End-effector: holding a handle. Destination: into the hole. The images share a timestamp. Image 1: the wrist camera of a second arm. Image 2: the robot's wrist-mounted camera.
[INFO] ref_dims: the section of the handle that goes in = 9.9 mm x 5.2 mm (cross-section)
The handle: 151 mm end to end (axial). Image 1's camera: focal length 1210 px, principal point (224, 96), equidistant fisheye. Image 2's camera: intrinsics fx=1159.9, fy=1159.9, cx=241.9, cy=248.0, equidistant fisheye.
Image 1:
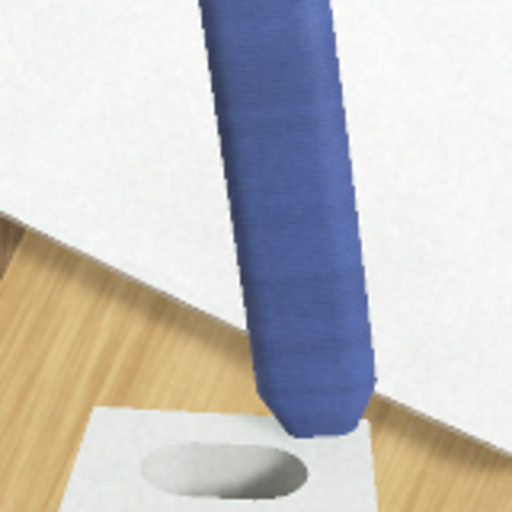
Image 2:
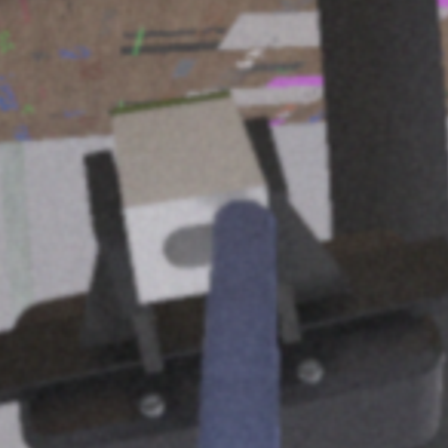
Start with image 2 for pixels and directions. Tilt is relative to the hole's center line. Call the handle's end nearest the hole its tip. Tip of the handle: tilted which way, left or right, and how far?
9.4° to the right
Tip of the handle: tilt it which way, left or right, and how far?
9.4° to the left
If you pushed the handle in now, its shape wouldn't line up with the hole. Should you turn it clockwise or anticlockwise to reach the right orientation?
Turn it anticlockwise.
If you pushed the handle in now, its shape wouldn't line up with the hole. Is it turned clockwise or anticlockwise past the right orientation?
It's turned clockwise past it.
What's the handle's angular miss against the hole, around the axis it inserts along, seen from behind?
6.7 degrees clockwise
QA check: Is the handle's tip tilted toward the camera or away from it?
The tip is tilted 2.8° away from the camera.
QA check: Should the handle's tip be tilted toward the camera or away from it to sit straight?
The tip should be tilted 2.8° toward the camera.
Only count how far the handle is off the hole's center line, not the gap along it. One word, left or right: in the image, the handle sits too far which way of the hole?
right
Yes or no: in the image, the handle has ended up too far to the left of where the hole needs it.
No
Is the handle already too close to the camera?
Yes
